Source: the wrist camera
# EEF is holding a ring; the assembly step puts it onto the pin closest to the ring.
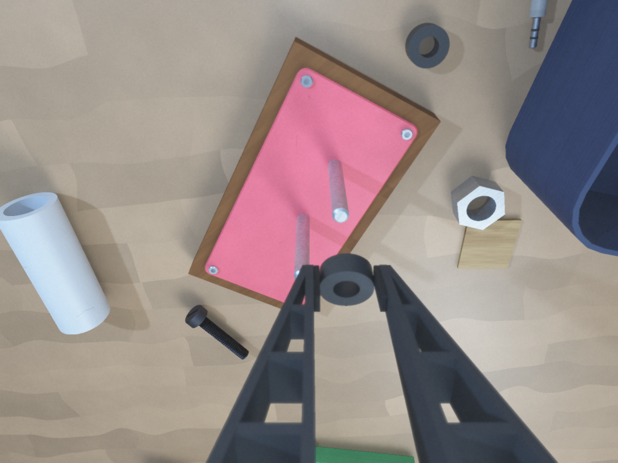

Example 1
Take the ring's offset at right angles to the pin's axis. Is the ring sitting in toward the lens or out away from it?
out

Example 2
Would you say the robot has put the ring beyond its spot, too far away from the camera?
Yes

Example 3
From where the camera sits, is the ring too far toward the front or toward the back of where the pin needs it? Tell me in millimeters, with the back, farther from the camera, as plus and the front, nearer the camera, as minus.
+4.7 mm

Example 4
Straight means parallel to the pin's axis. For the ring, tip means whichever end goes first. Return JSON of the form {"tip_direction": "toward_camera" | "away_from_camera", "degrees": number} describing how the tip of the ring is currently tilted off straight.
{"tip_direction": "toward_camera", "degrees": 11}
